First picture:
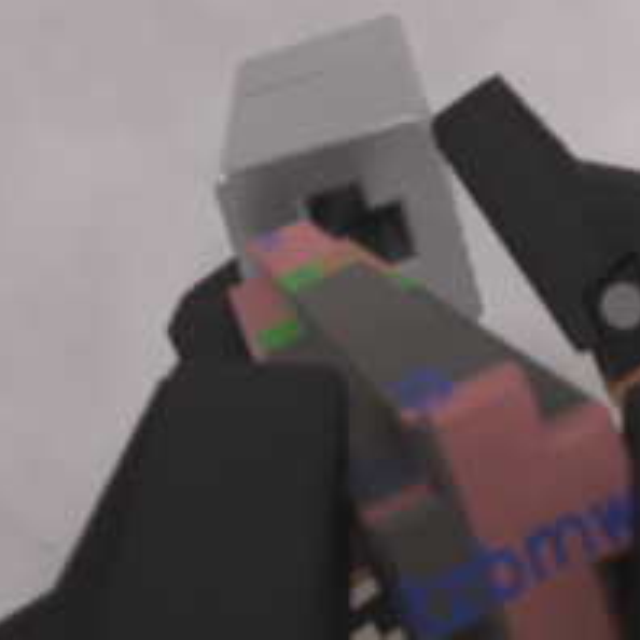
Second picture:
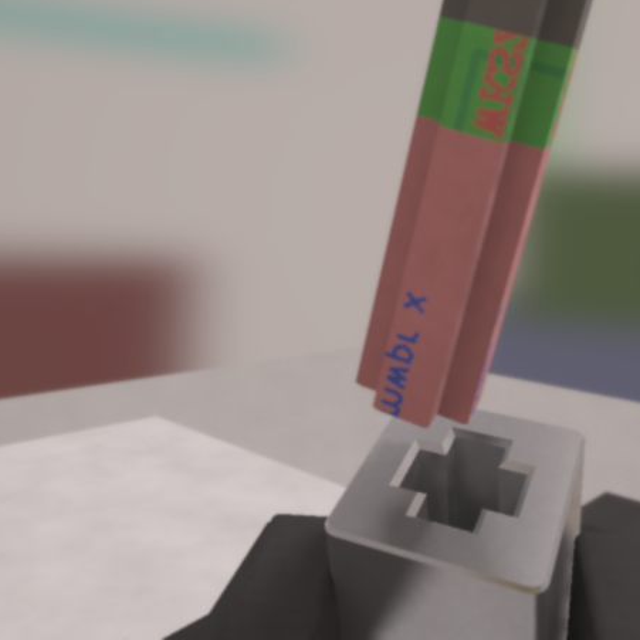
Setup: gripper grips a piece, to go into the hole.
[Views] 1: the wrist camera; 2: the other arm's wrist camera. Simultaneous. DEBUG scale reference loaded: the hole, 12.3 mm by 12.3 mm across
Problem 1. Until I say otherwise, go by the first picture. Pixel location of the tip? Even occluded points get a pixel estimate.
[297, 292]

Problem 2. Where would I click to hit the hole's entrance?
[349, 250]

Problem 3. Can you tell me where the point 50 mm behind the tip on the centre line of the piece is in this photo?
[384, 387]

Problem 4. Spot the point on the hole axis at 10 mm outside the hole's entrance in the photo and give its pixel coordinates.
[351, 291]

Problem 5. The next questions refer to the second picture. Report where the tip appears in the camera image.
[418, 394]

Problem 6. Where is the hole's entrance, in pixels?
[463, 475]

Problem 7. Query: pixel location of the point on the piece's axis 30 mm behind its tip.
[490, 112]

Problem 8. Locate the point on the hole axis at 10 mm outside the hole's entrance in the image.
[461, 397]

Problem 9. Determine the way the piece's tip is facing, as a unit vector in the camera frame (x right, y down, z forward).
[-0.23, 0.94, 0.25]

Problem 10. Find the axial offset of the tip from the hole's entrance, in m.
0.0085 m

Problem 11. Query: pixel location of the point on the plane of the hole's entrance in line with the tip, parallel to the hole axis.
[421, 459]

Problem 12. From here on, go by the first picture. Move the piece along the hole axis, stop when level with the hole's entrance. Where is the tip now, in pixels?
[298, 257]

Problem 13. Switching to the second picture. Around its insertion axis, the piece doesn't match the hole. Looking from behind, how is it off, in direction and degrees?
Counter-clockwise by 2.9°

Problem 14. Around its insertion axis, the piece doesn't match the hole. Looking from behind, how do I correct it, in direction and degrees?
Clockwise by 2.9°

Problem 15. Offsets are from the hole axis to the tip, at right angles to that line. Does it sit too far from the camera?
Yes.

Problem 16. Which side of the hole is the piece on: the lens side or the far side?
the far side

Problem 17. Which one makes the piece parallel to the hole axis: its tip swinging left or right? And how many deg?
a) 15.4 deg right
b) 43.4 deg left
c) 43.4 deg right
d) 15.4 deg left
a

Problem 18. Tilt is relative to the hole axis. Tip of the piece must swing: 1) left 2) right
2

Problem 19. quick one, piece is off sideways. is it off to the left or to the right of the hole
to the left

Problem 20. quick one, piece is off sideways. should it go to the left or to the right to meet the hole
to the right

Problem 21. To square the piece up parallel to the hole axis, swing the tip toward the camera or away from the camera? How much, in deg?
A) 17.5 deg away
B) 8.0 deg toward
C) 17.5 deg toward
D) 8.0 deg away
D
